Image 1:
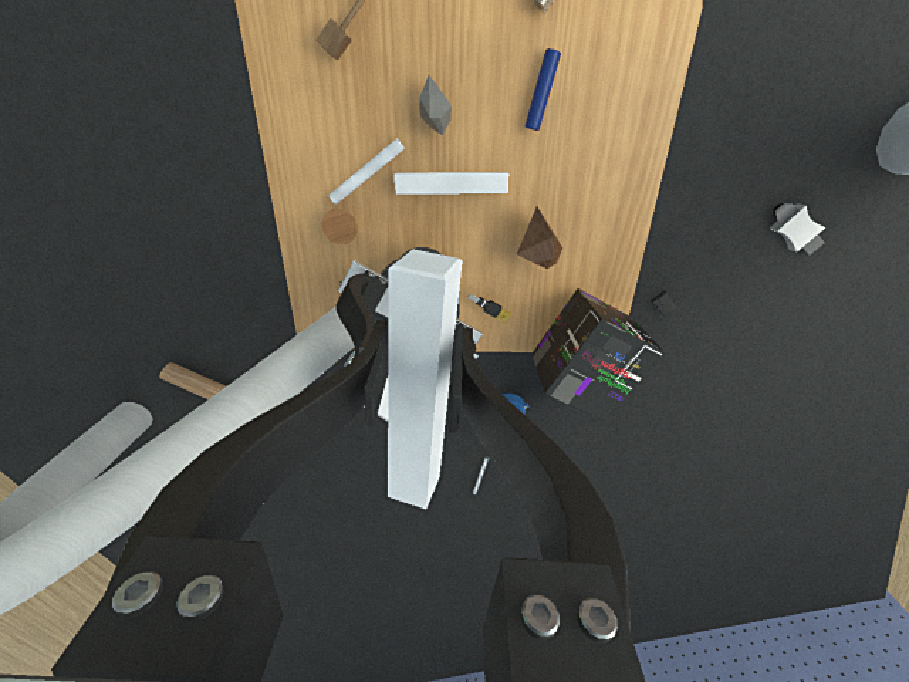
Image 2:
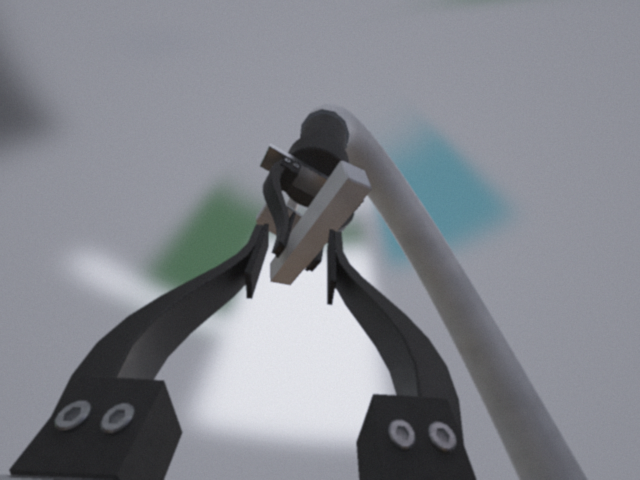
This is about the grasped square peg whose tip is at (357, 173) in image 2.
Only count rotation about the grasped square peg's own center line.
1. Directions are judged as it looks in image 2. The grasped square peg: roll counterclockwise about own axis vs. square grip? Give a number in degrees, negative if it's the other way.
16
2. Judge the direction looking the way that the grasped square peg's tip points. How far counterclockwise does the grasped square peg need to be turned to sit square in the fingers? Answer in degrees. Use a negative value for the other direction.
16
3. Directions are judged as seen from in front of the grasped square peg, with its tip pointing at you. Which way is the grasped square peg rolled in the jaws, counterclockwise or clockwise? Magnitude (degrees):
Counterclockwise, 16°
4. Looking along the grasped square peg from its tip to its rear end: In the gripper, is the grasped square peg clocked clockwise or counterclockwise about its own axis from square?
Counterclockwise
